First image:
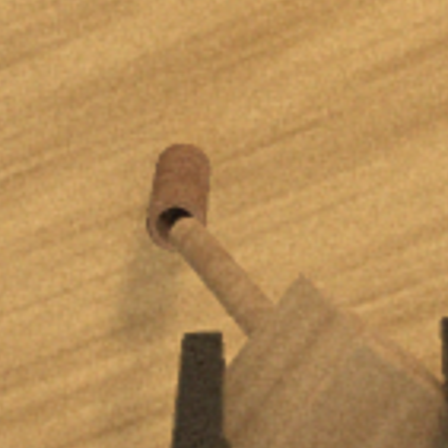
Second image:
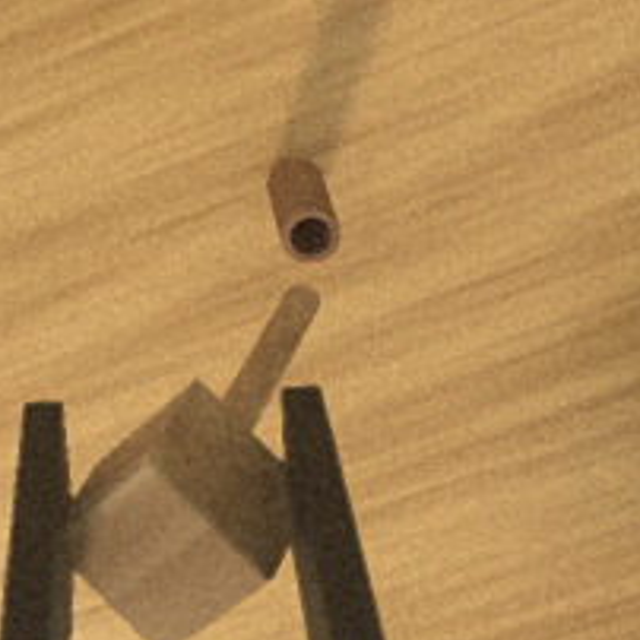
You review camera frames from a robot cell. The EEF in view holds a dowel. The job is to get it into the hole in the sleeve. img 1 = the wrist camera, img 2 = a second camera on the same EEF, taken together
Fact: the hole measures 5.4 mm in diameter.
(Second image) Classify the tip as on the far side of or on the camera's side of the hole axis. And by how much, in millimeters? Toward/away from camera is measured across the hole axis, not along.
far side, 3 mm

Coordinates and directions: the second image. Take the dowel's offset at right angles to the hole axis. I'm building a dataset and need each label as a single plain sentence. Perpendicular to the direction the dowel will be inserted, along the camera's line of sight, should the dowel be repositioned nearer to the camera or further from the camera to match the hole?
It should be repositioned nearer to the camera.

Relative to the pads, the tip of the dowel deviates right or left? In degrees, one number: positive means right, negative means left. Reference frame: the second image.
+20

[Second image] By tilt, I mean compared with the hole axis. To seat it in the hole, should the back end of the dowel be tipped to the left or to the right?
right

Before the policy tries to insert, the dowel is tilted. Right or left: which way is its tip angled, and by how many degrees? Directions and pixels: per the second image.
Right, 20 degrees

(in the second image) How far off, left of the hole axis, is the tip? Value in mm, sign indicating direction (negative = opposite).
+3
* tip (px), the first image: (187, 234)
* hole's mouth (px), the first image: (175, 225)
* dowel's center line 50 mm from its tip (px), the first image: (335, 408)
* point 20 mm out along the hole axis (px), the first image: (167, 292)
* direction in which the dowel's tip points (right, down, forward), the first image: [-0.27, -0.28, 0.92]
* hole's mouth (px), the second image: (310, 236)
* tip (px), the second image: (302, 300)
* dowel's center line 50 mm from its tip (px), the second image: (180, 515)
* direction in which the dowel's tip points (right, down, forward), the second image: [0.39, -0.38, 0.84]
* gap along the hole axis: 11 mm
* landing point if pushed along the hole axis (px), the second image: (293, 264)
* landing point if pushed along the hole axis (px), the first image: (191, 198)
